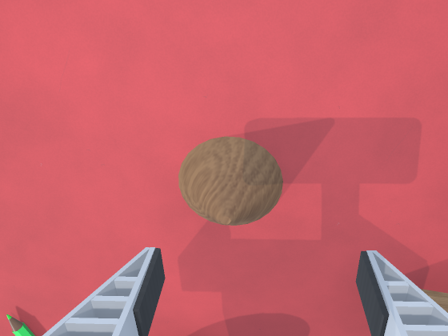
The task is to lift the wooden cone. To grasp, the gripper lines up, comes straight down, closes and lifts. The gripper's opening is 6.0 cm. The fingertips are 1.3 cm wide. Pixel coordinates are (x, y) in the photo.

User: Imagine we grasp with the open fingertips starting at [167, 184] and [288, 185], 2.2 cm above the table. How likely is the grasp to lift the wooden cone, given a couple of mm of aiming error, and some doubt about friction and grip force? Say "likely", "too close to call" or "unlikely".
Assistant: unlikely
